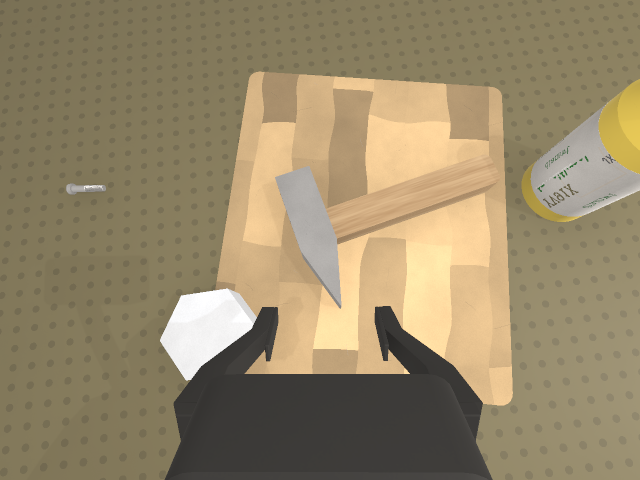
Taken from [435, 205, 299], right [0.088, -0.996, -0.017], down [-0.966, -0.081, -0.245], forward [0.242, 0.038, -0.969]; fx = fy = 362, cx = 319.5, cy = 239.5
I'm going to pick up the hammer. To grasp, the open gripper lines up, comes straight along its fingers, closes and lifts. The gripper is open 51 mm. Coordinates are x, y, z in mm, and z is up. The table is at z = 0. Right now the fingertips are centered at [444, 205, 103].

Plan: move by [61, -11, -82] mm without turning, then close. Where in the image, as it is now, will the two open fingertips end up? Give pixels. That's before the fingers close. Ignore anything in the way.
[314, 241] and [379, 241]

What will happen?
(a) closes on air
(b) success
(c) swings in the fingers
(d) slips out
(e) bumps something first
e
